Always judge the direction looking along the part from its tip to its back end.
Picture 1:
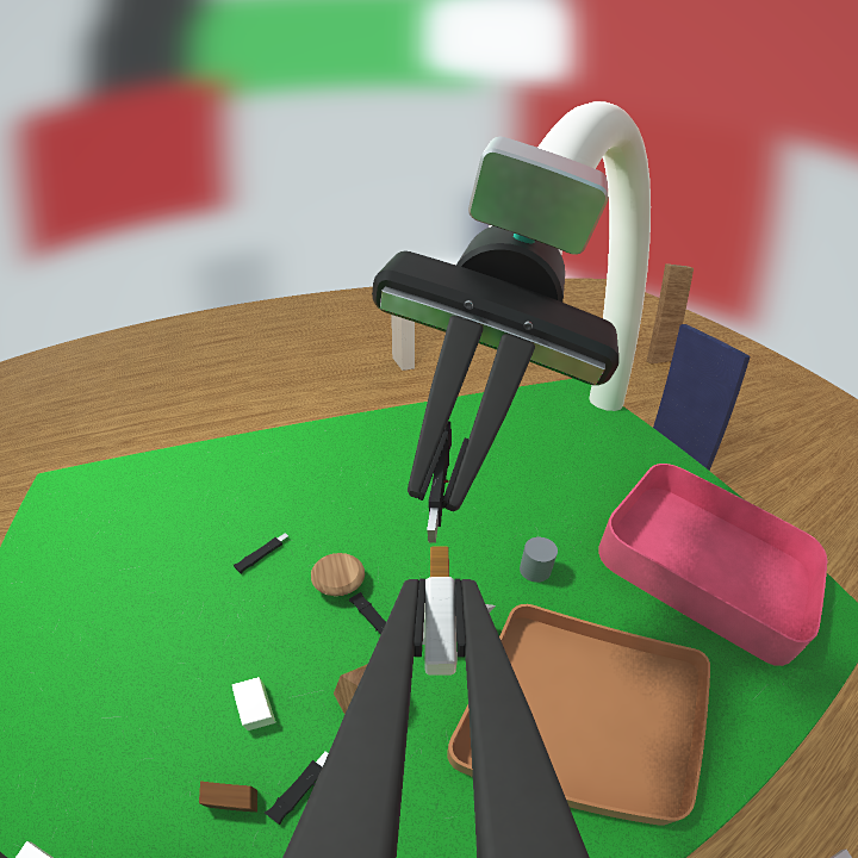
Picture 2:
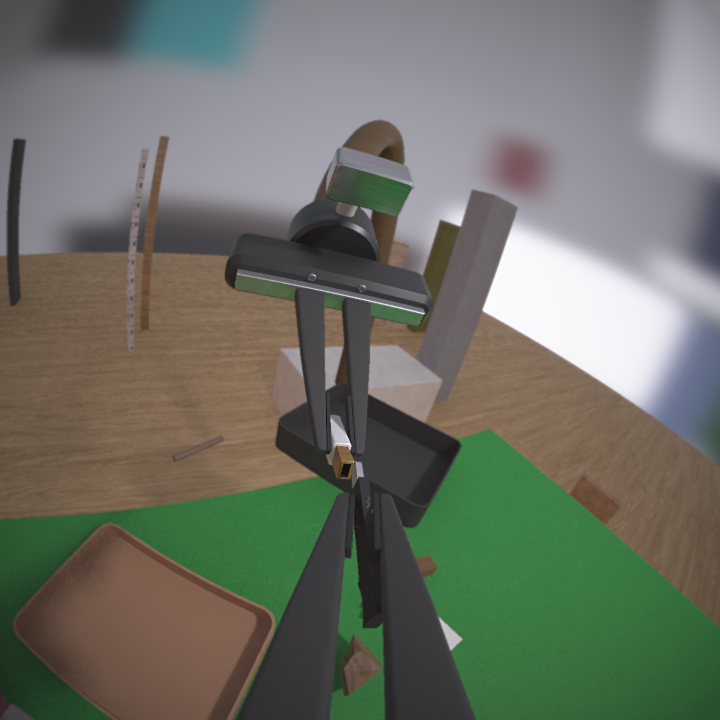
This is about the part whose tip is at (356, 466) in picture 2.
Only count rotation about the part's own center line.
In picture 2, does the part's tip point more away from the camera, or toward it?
away
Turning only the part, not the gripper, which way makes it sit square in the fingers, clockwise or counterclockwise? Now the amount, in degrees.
clockwise, 18°
